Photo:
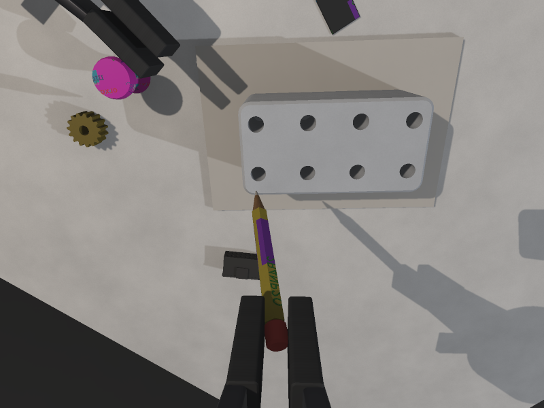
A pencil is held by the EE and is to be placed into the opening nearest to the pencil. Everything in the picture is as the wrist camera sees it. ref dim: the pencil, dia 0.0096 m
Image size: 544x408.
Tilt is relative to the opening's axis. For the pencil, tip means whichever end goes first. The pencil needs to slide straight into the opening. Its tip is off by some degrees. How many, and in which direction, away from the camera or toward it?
15 degrees, toward the camera.

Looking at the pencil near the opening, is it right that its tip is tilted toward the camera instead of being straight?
Yes

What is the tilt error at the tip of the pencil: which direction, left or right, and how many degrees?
Left, 11°

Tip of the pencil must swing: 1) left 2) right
2

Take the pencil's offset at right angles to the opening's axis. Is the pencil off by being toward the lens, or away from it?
Away from the lens, 4 mm.

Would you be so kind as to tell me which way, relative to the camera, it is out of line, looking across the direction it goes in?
Away from the camera
